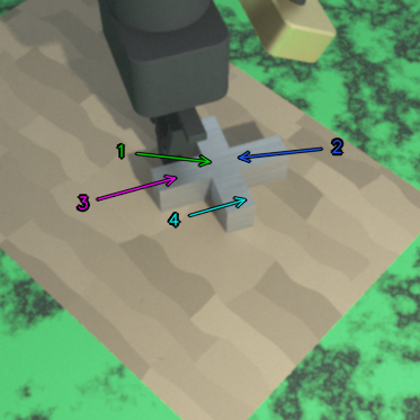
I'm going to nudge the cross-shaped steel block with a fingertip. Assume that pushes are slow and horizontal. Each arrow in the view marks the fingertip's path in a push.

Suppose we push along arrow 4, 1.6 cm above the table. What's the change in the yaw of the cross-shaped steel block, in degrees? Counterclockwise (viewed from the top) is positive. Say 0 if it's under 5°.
27

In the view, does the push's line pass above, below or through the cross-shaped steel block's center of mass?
Below it

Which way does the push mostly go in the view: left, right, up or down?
right

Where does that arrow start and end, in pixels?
From (189, 215) to (244, 199)
